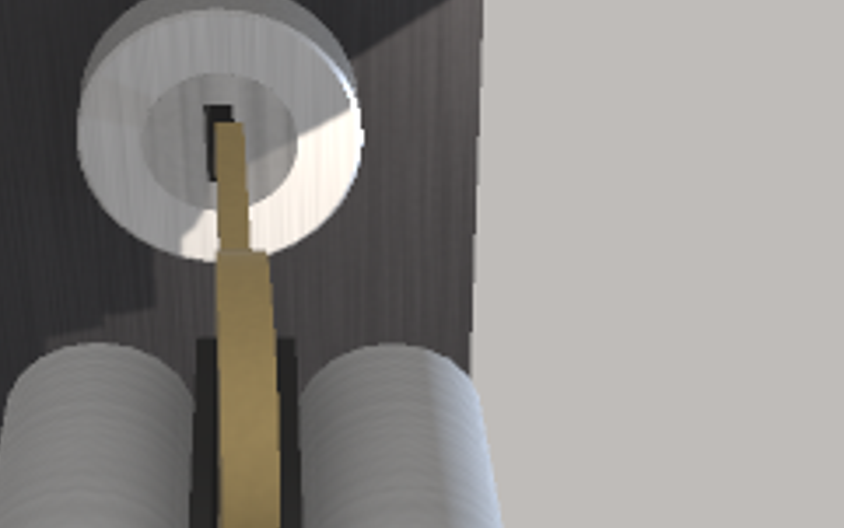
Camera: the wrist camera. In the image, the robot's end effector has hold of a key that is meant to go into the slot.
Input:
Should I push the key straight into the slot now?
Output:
Not yet. Twist the key 2.4° counterclockwise, as seen from its rear end. Move the key 0.7 mm left and 0.8 mm away from the camera. Then slide it straight in.

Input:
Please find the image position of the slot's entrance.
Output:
[220, 143]

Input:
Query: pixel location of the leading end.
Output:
[228, 141]

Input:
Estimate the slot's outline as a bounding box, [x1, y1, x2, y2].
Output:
[203, 104, 236, 181]

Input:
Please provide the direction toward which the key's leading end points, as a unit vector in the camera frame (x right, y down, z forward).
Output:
[-0.10, -0.58, 0.81]

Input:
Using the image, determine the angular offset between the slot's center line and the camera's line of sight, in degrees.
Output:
27.8

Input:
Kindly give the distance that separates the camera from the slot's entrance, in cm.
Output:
15.3 cm

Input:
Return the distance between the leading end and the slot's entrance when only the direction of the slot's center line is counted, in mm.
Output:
1.1

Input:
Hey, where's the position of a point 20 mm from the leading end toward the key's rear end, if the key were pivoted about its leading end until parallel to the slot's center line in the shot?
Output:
[229, 269]

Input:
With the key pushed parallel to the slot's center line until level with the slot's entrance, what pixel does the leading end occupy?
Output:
[228, 135]

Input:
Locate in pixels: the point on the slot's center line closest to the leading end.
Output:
[220, 149]

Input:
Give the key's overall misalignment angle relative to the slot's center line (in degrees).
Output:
1.6
